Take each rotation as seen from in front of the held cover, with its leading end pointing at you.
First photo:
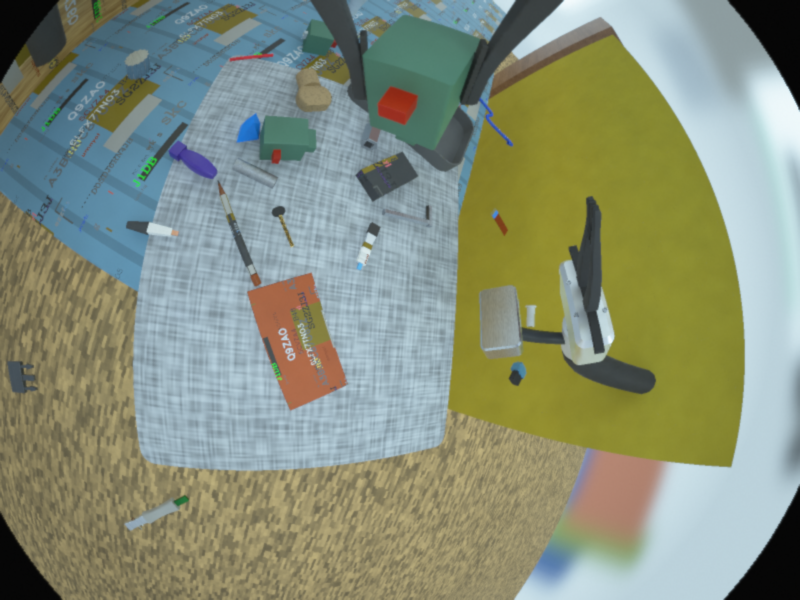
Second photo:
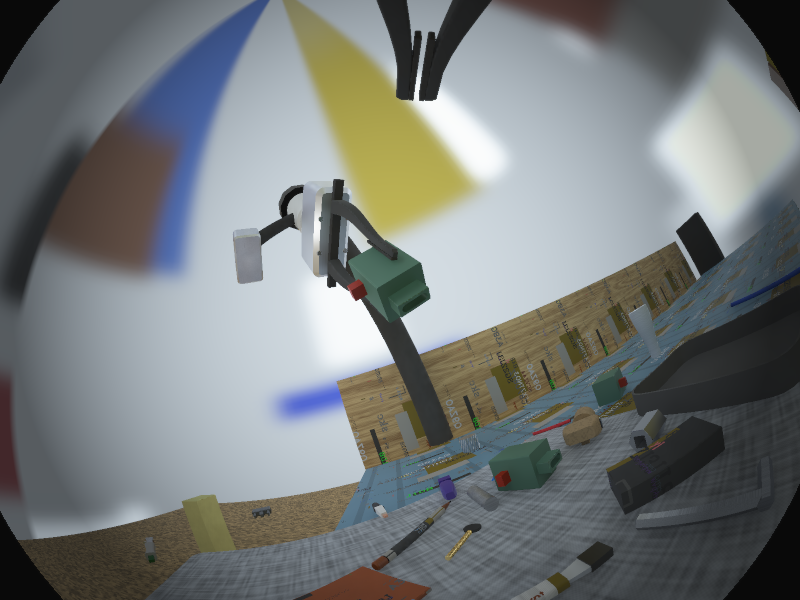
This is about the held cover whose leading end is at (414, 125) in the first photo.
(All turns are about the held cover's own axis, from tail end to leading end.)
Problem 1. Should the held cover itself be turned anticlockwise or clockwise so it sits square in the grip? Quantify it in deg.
25 deg clockwise
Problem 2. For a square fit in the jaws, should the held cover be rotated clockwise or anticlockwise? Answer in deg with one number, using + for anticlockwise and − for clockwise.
-25
